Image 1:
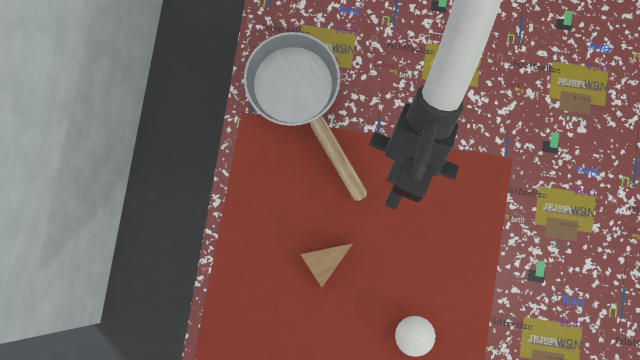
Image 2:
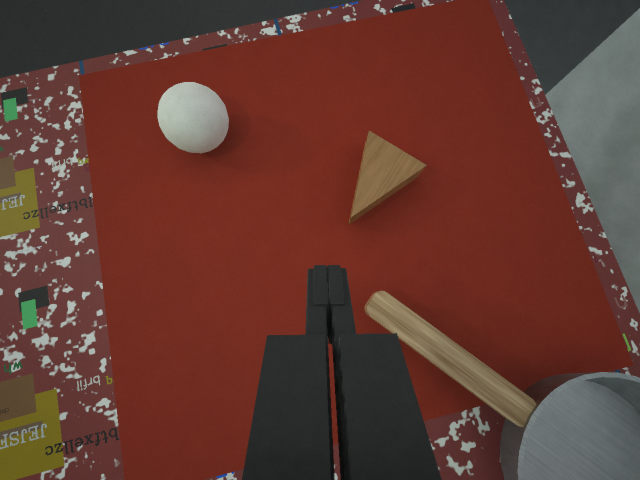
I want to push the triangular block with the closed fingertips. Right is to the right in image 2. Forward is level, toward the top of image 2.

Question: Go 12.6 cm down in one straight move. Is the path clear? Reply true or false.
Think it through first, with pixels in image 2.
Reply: Path of the gripper's tip: (326, 284) to (322, 293)
Height above the table: 14.6 cm to 2.0 cm
Nothing is in the way.
Answer: true
